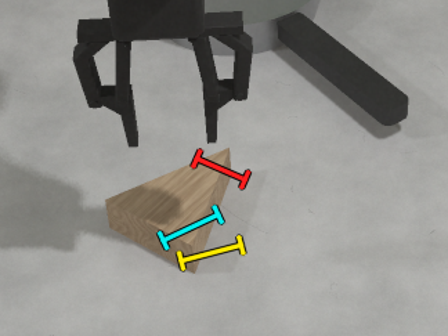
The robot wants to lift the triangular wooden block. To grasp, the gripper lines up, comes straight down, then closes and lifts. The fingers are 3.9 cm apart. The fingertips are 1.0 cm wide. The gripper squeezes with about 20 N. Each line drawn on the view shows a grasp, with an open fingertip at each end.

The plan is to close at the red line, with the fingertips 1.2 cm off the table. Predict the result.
It's held firmly, and lifts cleanly.
